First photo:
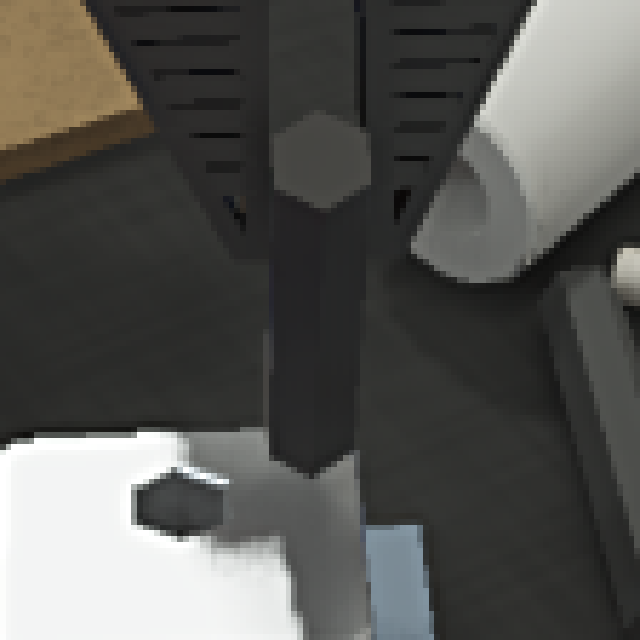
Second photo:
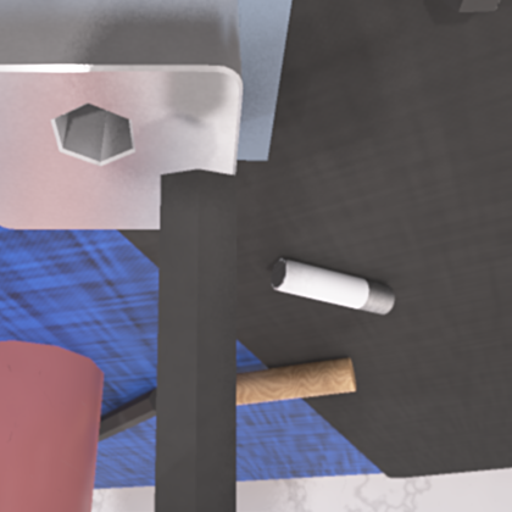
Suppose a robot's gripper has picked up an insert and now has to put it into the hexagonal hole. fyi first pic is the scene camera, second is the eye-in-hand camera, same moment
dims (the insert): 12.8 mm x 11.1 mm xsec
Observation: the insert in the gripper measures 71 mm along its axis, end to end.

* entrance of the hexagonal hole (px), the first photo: [180, 503]
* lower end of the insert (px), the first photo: [309, 431]
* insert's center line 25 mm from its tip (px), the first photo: [313, 344]
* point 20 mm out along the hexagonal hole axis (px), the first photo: [177, 382]
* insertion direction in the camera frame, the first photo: [-0.03, 0.88, 0.48]
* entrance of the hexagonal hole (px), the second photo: [94, 136]
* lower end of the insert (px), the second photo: [198, 180]
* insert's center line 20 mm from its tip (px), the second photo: [197, 312]
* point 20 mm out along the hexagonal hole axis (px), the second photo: [80, 238]
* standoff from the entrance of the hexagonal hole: 9.9 mm
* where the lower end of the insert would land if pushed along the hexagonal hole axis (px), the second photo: [198, 132]
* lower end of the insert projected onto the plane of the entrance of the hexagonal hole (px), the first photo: [309, 491]
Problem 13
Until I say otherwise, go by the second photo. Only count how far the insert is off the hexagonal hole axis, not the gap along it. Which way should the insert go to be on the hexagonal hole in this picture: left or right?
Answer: left
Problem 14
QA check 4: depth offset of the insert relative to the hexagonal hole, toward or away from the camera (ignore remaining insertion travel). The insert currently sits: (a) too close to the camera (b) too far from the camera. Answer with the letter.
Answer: a
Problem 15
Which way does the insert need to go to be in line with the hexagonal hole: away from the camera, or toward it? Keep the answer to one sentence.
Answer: It needs to go away from the camera.
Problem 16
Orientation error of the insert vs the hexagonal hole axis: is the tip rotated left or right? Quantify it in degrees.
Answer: left, 2°
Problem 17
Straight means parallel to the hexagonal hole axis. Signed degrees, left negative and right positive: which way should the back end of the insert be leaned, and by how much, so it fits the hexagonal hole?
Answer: -2°
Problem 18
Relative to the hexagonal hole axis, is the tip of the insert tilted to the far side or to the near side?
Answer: near side
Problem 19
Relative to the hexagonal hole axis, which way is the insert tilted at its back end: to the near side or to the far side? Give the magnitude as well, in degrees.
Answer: far side, 24°
